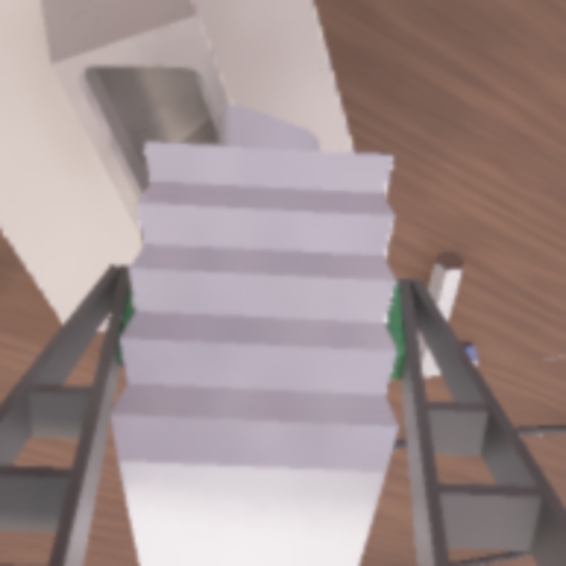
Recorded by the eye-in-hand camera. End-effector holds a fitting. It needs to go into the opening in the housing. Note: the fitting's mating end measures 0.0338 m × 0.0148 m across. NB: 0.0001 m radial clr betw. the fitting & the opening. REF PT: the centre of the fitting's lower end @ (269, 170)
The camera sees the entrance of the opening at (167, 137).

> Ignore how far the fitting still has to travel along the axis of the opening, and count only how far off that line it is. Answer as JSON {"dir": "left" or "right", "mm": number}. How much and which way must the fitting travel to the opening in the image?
{"dir": "left", "mm": 13.8}

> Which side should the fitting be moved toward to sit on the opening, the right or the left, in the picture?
left

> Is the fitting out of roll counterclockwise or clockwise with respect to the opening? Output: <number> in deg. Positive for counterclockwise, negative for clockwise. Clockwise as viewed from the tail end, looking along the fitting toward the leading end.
-14.8

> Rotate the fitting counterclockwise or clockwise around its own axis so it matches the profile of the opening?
Counterclockwise

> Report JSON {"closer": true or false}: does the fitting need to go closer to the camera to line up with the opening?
{"closer": true}

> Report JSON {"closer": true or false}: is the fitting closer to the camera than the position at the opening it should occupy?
{"closer": false}

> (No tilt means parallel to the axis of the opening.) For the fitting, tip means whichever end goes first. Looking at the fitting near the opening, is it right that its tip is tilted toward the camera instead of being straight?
Yes

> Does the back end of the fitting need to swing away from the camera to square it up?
No
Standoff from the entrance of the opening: 7.5 mm
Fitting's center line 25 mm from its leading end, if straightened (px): (307, 290)
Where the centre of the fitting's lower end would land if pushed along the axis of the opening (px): (258, 138)
